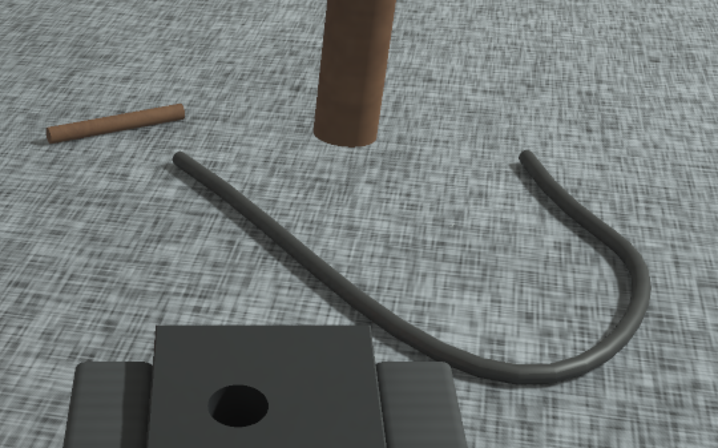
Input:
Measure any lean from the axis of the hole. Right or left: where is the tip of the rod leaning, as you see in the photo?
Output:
left
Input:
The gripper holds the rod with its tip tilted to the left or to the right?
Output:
The tip is tilted to the left.
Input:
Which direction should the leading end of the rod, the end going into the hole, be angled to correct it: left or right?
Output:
right
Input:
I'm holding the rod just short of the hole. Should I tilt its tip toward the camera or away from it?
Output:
Away from the camera.
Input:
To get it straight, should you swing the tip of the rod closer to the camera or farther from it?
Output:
farther
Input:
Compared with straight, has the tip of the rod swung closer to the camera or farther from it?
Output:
closer
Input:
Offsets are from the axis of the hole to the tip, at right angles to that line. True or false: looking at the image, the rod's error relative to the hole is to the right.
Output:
True
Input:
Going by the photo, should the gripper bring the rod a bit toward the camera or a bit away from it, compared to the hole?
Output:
A bit toward the camera, 12.2 mm.
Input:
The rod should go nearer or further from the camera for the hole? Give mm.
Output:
Nearer, 12.2 mm.
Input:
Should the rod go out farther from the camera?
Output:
No
